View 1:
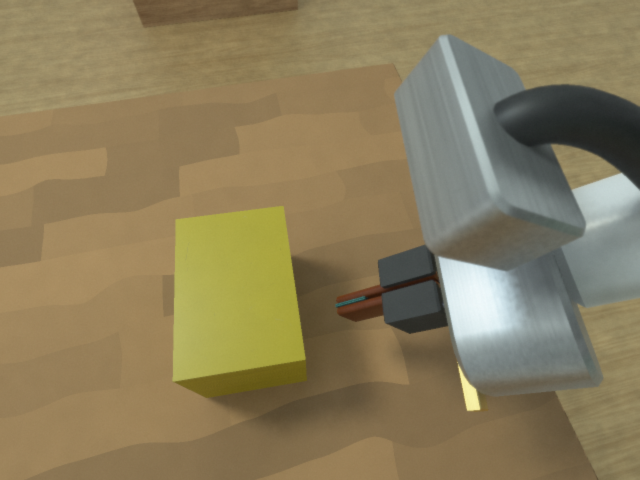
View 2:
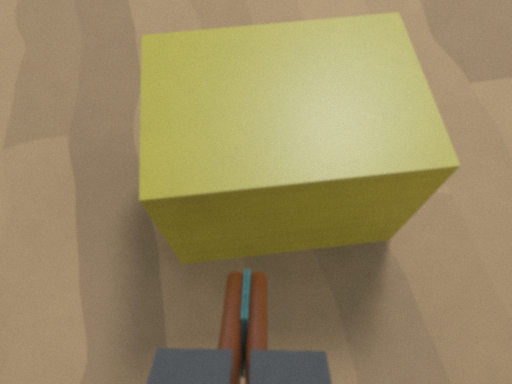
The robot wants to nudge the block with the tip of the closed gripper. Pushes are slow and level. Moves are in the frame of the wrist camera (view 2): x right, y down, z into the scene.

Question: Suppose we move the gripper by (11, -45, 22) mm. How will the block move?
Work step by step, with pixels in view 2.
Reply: The push goes from (247, 296) to (281, 145).
In view 2, it goes mostly up.
The center of mass is at (280, 149). Projected to the push's height, it's at (283, 124).
The push's line passes through the center of mass.
Pushing up, through the center of mass, slides it with almost no turn.
Answer: It slides along with almost no turn.
